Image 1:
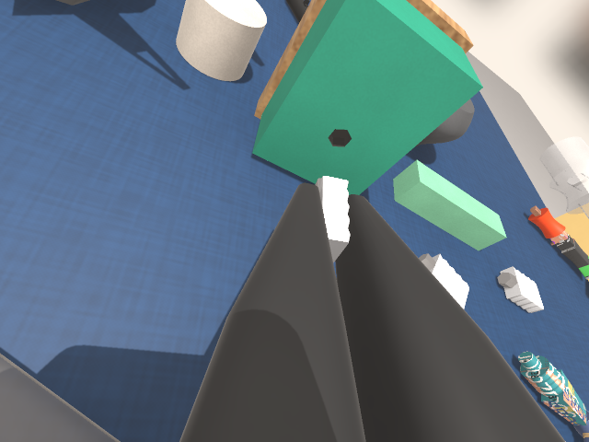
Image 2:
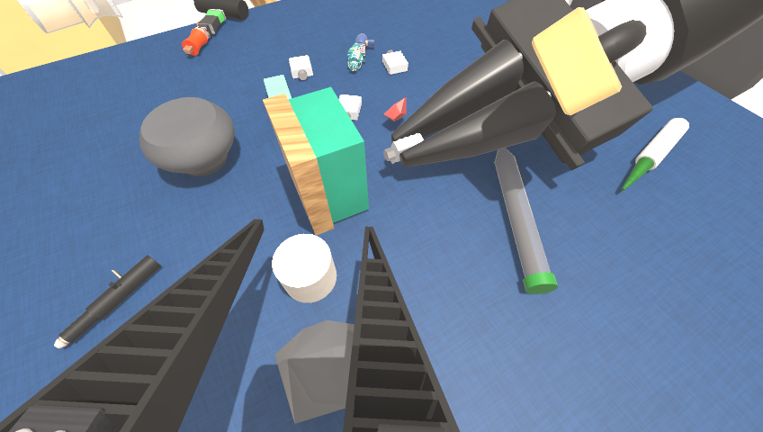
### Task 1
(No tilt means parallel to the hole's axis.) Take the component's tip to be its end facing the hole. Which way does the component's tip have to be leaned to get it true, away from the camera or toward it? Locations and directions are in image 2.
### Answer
Away
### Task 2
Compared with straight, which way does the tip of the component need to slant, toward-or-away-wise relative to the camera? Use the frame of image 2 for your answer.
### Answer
Away from the camera
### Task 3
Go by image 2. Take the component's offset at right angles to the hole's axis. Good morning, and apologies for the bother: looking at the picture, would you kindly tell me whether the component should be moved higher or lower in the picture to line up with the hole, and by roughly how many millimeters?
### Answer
Higher, by 5 mm
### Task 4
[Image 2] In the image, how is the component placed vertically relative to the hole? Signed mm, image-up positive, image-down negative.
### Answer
-5 mm
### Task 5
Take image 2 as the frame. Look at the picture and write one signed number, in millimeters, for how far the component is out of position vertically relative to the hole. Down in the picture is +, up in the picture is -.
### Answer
+5 mm
